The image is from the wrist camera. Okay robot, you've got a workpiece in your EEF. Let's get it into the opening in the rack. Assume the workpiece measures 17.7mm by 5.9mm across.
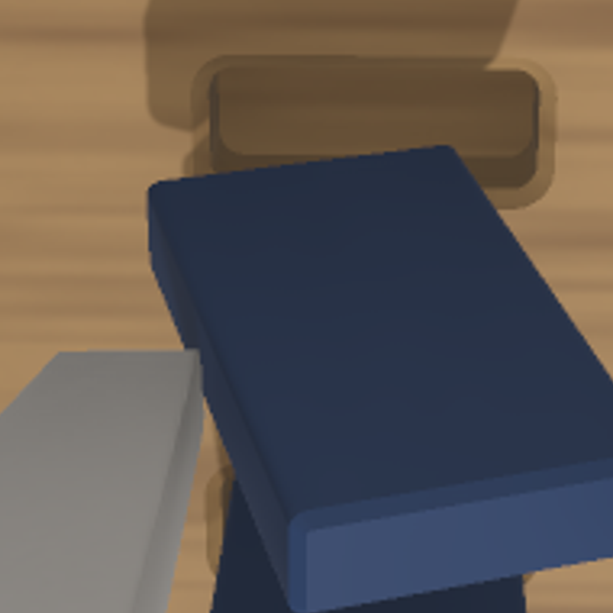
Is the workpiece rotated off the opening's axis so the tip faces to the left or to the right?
Left
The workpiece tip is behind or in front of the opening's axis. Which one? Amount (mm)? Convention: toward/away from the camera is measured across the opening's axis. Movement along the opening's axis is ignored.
3.1 mm behind
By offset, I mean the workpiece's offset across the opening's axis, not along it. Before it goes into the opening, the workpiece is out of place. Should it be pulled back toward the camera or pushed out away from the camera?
Pulled back
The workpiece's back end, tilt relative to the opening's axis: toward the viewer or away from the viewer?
Away
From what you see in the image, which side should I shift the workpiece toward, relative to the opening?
The right
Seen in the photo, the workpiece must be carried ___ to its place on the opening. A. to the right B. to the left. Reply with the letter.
A
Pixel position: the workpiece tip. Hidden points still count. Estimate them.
x=301, y=203
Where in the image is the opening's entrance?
x=374, y=133
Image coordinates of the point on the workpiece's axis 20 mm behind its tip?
x=409, y=402
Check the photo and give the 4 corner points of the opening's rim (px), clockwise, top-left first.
x=206, y=70, x=541, y=73, x=537, y=194, x=210, y=191
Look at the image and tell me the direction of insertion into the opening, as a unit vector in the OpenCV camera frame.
[0.00, -0.42, 0.91]
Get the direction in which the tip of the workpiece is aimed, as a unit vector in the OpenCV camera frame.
[-0.30, -0.56, 0.77]
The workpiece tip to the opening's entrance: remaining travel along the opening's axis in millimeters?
4.5 mm
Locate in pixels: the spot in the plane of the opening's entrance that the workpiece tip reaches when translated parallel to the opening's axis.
x=305, y=178
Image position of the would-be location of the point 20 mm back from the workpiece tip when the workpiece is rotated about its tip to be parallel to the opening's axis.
x=281, y=341
